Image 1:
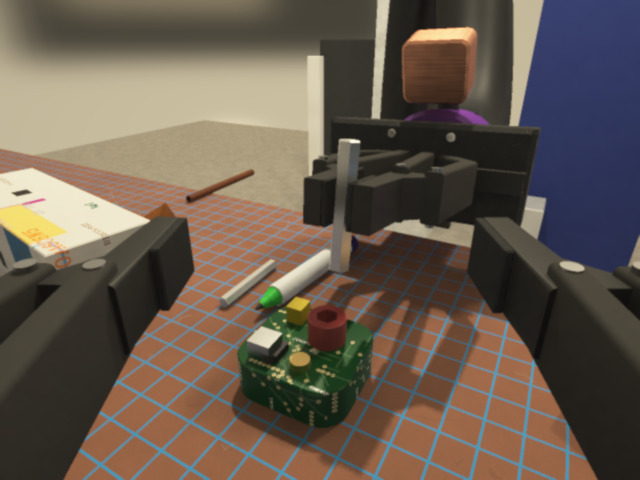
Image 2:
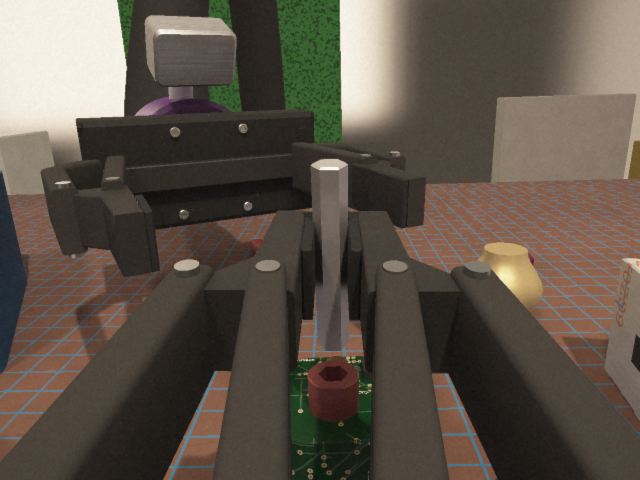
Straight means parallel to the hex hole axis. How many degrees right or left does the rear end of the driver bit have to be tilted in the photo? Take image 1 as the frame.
4° left.

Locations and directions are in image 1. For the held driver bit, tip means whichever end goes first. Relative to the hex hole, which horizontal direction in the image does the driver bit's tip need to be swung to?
Right

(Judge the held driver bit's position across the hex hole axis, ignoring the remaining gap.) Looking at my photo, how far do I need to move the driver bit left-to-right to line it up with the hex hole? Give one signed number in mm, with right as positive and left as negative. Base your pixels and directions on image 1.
-4 mm

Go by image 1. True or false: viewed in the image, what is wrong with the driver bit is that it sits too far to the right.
True

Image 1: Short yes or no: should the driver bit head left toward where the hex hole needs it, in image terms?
Yes

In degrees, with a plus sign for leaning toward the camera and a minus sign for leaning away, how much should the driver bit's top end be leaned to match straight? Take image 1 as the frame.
+7°

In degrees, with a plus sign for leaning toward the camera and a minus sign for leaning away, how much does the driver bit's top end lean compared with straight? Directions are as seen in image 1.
-7°

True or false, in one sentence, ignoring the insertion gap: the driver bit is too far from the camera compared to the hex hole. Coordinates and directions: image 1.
True, it is too far from the camera.

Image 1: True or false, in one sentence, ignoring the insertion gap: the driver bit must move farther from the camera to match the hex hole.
False, it must not move farther from the camera.
